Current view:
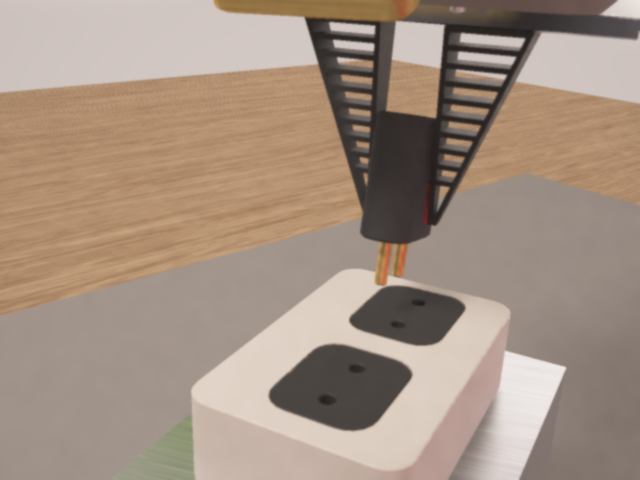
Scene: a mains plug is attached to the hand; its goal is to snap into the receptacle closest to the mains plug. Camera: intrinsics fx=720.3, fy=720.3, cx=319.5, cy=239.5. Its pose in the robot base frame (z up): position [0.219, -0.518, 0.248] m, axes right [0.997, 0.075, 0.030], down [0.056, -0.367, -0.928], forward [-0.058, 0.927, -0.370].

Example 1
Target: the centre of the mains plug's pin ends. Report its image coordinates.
(388, 280)
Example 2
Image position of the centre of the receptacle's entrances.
(408, 312)
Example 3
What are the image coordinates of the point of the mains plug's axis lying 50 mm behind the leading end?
(411, 137)
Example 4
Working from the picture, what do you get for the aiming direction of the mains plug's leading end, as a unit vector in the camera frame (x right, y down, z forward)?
[-0.14, 0.98, 0.17]
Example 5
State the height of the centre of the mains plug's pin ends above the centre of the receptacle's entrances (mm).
10.5 mm
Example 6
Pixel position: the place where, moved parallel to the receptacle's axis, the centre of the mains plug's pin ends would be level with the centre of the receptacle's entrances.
(386, 307)
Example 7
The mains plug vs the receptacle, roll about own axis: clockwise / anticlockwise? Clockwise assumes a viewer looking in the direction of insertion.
Anticlockwise
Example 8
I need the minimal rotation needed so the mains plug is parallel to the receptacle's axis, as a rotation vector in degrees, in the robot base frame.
[12, -5, 0]
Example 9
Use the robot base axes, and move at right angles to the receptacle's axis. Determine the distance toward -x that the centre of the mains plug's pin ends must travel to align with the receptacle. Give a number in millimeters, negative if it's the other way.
-7.6
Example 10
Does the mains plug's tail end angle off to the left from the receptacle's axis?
No
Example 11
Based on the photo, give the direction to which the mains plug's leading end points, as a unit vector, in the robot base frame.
[-0.09, -0.21, -0.97]
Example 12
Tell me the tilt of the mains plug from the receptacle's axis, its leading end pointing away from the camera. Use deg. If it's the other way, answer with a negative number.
-13
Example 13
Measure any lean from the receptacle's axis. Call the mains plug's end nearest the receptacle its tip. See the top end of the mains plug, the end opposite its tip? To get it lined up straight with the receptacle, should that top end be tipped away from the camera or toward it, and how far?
Toward the camera, 13 degrees.
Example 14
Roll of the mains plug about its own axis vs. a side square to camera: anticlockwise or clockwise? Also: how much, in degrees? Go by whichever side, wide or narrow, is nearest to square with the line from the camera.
Clockwise, 16°
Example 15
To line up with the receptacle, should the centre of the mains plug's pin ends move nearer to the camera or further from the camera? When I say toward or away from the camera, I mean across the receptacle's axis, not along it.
Nearer
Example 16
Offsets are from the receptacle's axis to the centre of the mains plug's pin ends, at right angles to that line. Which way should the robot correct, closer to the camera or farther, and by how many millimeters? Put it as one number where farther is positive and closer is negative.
-2.9 mm
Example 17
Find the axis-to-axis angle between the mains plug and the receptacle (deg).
13°
